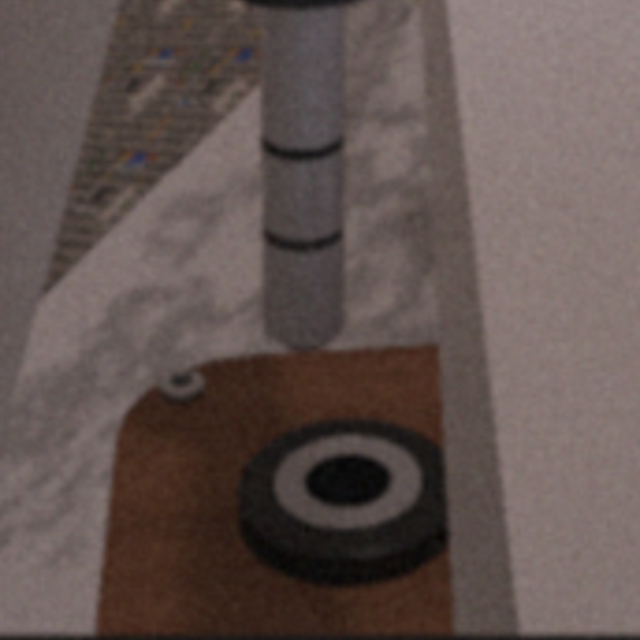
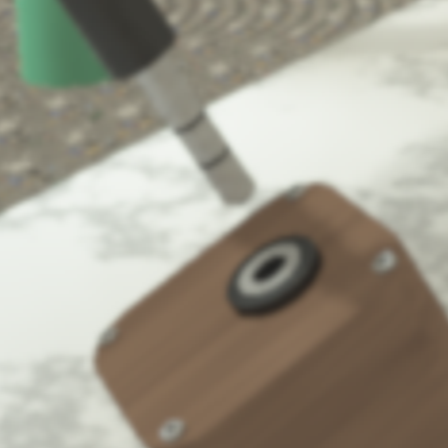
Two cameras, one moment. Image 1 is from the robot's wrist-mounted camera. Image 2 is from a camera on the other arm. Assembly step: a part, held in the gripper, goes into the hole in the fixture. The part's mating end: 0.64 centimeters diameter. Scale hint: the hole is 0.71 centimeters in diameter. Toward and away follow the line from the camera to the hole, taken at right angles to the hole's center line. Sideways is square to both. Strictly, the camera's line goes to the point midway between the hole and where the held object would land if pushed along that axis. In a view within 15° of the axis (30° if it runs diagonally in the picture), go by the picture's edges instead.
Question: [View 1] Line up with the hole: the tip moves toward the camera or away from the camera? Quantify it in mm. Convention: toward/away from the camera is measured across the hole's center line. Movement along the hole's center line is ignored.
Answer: 0 mm
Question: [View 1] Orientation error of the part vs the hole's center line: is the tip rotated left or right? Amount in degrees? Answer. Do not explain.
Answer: left, 1 degree
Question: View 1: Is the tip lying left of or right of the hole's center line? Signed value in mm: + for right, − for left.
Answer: -3
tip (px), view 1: (304, 335)
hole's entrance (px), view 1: (348, 480)
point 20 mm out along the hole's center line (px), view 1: (340, 254)
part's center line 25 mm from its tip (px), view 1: (301, 38)
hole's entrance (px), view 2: (269, 269)
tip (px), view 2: (243, 197)
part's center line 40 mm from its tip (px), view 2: (109, 3)
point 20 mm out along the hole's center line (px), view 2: (207, 178)
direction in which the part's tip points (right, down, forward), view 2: [0.41, 0.76, 0.51]
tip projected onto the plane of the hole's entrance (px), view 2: (283, 257)
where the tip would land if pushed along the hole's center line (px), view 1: (309, 484)
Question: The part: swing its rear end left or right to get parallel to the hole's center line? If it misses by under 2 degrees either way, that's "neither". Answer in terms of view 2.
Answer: neither
